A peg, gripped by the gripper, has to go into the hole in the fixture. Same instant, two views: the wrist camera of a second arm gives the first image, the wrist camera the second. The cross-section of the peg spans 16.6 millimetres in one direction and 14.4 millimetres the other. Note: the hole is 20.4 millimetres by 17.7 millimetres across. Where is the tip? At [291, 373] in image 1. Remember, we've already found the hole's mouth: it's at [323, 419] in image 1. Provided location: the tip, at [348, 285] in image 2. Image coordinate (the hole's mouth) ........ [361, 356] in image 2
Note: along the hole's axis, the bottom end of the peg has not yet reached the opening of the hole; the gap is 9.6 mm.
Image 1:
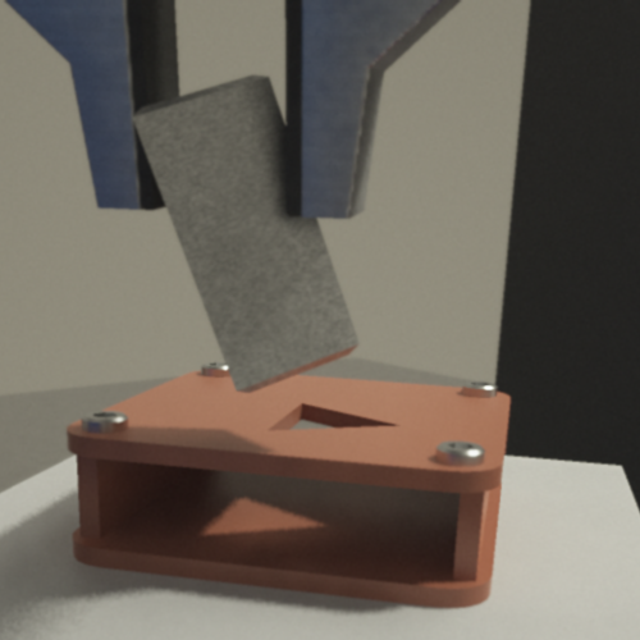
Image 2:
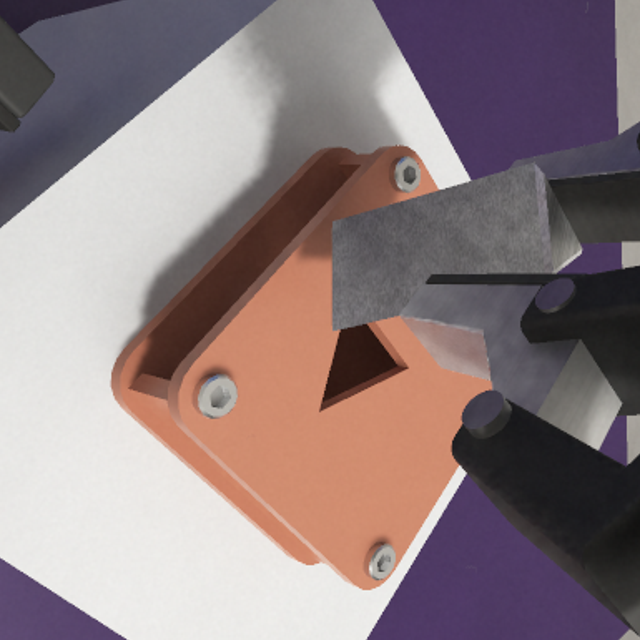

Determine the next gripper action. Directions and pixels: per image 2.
Tilt the peg's back end 18° toward the bottom of the picture and 11° to the near side, pivoting on its tip. Shift the peg 10.6 mm toward the bottom of the picture and 13.8 mm to the far side. Then slide it straight in.

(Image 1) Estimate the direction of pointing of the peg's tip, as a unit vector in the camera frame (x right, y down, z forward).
[0.33, 0.91, 0.24]

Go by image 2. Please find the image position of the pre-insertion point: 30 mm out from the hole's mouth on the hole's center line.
[501, 382]

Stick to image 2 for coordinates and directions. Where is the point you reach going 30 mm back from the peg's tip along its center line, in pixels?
[531, 238]

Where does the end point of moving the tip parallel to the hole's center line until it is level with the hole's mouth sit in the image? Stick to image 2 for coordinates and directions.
[306, 280]

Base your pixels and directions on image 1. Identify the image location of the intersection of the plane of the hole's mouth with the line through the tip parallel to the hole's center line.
[290, 446]

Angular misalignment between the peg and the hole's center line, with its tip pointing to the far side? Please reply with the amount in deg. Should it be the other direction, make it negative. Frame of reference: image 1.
-3

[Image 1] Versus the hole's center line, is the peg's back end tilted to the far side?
yes
